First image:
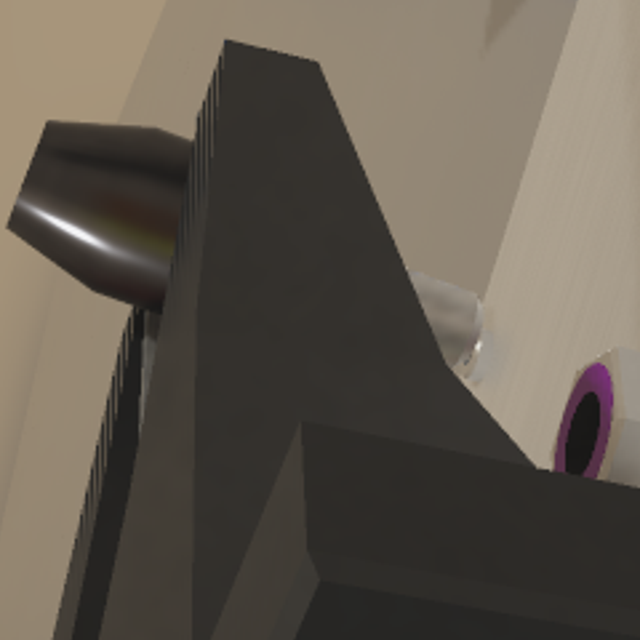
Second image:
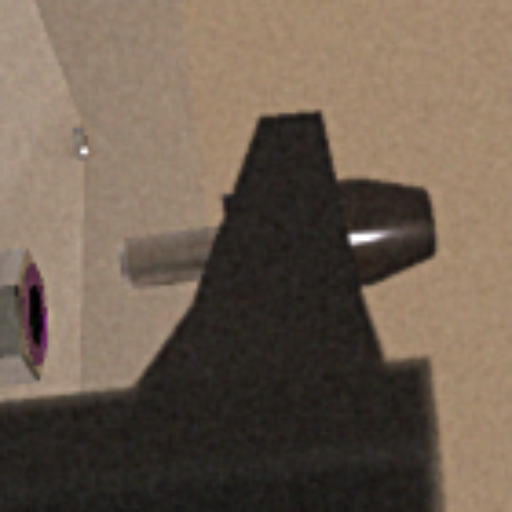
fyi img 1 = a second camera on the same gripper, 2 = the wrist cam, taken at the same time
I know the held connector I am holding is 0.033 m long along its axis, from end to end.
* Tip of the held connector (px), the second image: (121,265)
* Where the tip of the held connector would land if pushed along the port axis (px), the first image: (574,360)
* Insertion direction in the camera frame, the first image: [0.93, 0.27, 0.23]
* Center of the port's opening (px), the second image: (35,314)

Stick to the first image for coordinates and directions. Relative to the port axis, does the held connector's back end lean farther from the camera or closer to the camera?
Farther

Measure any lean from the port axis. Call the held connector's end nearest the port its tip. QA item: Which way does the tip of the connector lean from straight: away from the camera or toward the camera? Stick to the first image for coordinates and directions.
The tip leans 3° toward the camera.
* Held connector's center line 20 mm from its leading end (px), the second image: (312,238)

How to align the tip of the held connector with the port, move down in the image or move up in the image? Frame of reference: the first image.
Down
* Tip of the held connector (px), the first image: (473,334)
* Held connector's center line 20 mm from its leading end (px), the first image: (204,237)
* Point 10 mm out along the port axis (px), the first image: (445,402)
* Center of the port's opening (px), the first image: (582,436)
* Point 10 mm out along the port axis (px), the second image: (138,303)
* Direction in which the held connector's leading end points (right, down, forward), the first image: [0.92, 0.36, 0.16]
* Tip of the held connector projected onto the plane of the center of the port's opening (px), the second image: (45,273)

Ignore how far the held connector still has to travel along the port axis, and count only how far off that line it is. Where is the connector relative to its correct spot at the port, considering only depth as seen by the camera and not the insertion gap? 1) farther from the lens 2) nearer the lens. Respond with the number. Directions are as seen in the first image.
1

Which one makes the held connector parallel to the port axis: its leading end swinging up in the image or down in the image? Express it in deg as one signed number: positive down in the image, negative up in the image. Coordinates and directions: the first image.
-5

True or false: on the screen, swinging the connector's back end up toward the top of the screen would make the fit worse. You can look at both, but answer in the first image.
True
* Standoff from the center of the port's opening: 8 mm
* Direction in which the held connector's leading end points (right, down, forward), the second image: [-0.97, 0.12, -0.21]

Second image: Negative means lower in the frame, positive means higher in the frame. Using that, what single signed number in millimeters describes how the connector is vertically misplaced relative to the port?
+4 mm

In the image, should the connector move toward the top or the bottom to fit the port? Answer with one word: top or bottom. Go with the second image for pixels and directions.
bottom
